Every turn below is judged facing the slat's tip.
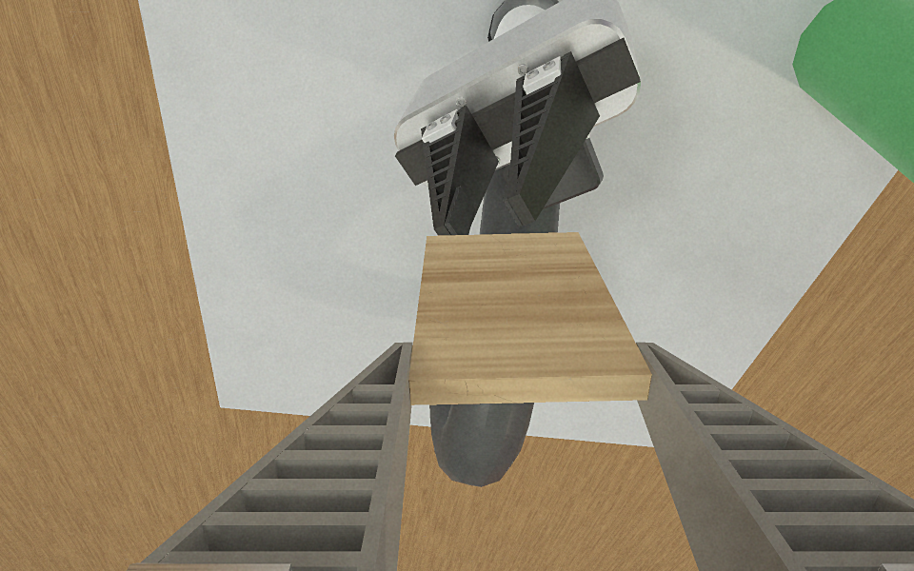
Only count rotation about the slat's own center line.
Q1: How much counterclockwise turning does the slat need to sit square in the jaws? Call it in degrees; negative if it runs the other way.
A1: 2

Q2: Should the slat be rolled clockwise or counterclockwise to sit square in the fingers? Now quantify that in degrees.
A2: Counterclockwise, 2°

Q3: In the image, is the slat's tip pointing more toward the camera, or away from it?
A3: Away
